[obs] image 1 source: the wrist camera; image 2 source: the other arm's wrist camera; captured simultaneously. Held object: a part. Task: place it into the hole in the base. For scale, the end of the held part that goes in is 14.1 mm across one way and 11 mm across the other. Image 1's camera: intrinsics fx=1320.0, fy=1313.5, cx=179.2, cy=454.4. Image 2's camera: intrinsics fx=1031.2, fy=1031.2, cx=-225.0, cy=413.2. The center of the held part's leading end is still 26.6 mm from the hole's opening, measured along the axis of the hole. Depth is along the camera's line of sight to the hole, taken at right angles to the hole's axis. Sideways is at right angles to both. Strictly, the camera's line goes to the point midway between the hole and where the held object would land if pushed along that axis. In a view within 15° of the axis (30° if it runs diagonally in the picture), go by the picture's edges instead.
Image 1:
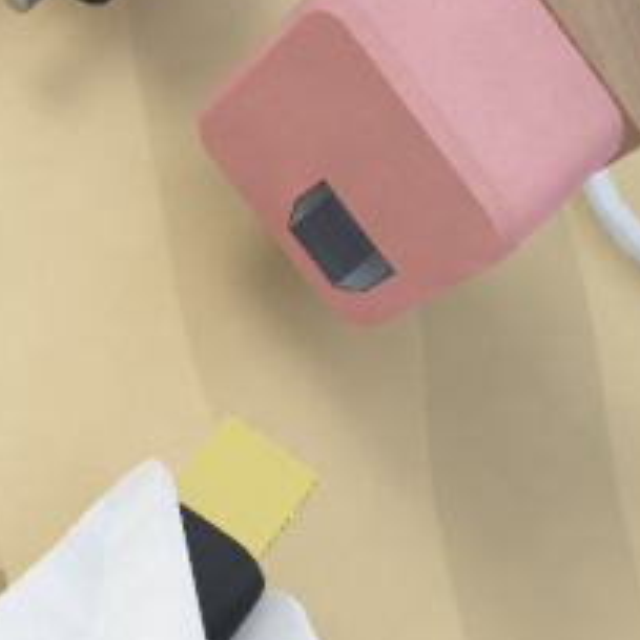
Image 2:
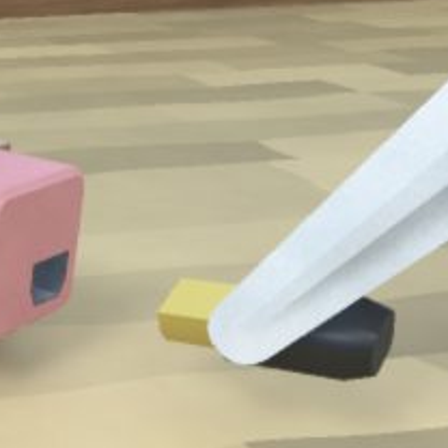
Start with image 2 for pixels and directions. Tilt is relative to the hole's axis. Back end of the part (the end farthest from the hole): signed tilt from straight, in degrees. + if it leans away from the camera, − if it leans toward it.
2°
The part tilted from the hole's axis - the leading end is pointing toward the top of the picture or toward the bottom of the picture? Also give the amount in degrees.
down, 9 deg
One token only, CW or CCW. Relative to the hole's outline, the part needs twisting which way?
CW
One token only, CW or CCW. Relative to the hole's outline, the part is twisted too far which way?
CCW
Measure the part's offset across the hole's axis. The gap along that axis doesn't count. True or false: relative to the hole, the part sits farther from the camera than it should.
True
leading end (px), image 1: x=264, y=463
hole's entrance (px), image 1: x=335, y=242
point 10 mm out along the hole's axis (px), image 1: x=288, y=283
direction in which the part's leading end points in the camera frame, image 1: [0.54, -0.65, 0.54]
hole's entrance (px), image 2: x=48, y=279
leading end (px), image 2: x=170, y=311
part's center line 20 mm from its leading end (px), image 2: x=250, y=323
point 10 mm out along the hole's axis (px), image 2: x=81, y=289
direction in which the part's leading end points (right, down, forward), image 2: [-0.73, -0.21, 0.65]
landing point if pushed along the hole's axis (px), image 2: x=82, y=283
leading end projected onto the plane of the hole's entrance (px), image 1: x=384, y=349
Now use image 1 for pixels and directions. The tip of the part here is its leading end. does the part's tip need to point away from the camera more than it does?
no
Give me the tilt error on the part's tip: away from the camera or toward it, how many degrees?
Away from the camera, 6°
